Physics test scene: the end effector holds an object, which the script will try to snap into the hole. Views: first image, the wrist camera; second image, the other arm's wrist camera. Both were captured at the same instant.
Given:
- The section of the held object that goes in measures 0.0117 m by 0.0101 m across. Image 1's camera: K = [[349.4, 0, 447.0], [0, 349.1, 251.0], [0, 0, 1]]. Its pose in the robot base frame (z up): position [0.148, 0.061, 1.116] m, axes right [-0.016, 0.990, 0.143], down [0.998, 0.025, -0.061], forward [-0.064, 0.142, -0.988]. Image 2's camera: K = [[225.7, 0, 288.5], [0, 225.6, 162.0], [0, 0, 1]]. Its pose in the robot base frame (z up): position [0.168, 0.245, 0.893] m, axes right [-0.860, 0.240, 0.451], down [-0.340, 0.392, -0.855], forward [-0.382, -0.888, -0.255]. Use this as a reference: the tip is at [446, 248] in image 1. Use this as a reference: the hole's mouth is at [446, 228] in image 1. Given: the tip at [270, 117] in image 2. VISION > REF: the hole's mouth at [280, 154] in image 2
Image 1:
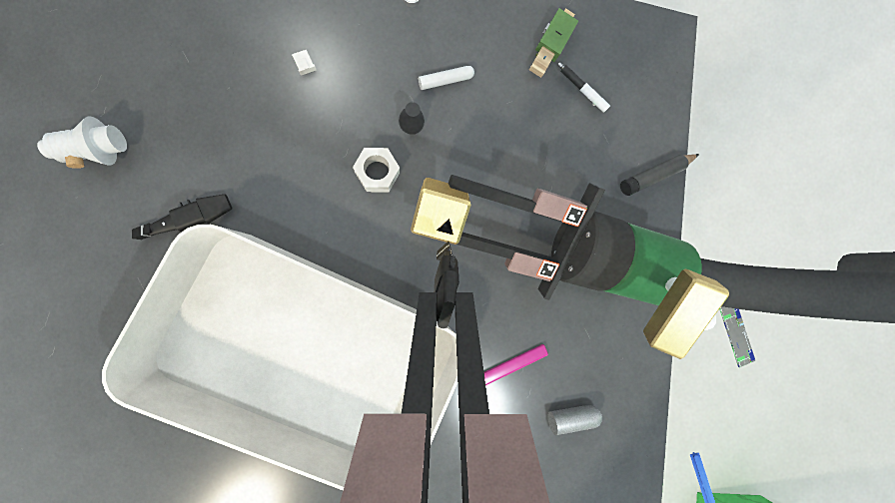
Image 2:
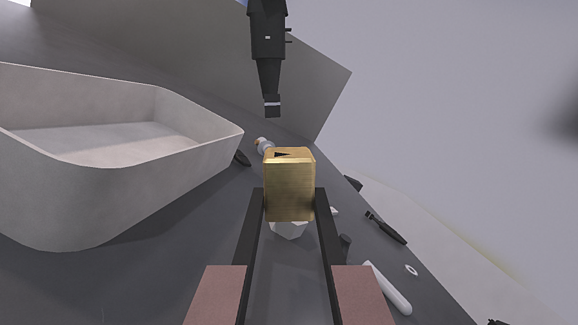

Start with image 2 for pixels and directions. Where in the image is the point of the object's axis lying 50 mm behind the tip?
[267, 34]
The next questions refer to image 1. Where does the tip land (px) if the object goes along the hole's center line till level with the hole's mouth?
[446, 235]
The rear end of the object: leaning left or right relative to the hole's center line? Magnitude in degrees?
0°
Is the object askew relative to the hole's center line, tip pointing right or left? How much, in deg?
0°
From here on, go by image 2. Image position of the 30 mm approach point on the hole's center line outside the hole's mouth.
[279, 111]
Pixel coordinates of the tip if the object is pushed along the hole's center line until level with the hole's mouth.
[271, 155]
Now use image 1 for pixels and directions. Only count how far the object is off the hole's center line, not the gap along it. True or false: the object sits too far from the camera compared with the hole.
True
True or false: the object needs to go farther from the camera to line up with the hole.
False
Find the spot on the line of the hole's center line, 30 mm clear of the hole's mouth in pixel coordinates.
[446, 242]
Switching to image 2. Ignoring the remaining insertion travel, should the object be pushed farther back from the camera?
Yes.
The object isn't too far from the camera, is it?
No, it isn't.
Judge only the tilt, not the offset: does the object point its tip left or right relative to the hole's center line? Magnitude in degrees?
0°
